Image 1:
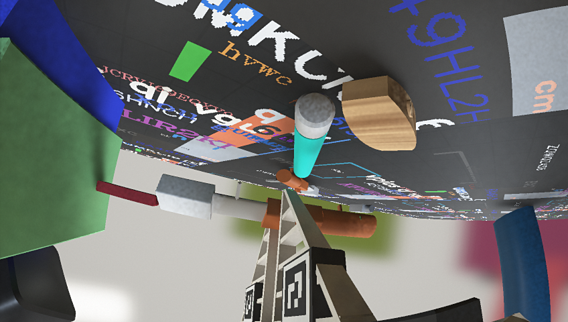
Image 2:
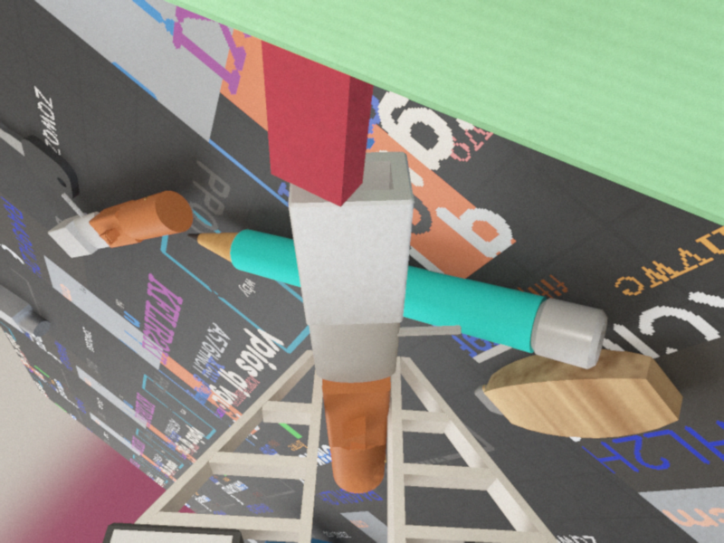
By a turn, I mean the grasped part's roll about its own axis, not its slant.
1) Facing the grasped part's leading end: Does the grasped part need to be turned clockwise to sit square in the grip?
yes
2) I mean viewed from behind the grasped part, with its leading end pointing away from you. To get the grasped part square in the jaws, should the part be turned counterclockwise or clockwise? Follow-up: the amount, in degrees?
counterclockwise, 4°
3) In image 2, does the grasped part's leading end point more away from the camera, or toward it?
toward
